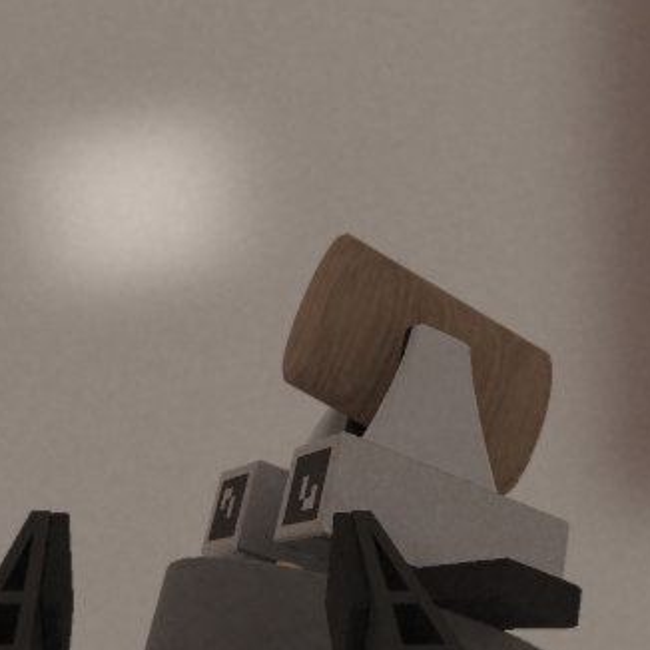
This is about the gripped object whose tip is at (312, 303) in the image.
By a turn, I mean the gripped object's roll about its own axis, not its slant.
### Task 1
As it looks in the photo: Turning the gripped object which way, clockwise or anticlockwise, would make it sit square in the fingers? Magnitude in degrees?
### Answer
6.7° anticlockwise
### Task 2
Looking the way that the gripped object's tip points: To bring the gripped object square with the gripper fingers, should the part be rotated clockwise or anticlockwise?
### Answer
clockwise
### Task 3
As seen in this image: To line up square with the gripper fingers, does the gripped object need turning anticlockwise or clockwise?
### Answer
anticlockwise
